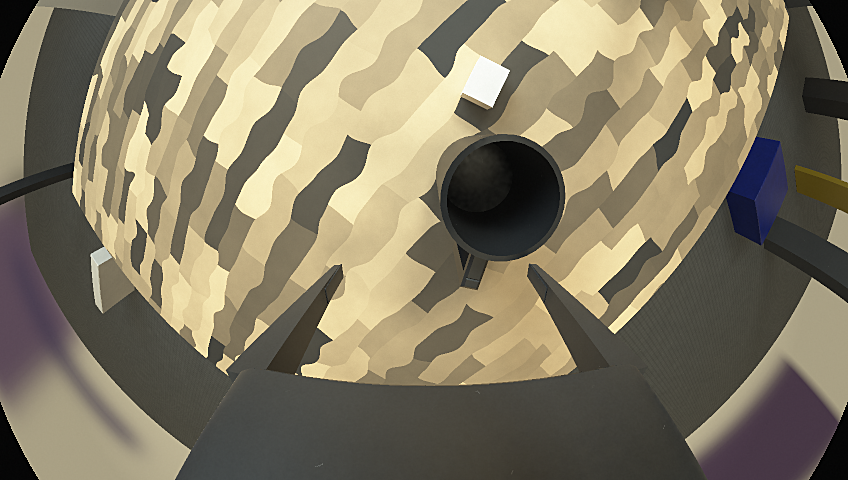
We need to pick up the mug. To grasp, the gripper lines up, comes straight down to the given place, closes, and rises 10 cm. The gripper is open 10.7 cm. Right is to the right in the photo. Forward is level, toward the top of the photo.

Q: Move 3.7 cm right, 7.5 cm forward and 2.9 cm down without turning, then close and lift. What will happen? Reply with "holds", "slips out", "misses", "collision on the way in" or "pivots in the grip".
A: slips out

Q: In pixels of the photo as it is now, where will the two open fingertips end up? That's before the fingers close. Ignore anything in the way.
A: (407, 134) and (575, 142)

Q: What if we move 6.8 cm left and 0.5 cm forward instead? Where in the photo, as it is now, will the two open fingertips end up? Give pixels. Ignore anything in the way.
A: (246, 259) and (410, 262)

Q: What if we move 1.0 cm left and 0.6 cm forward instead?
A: (325, 260) and (512, 260)
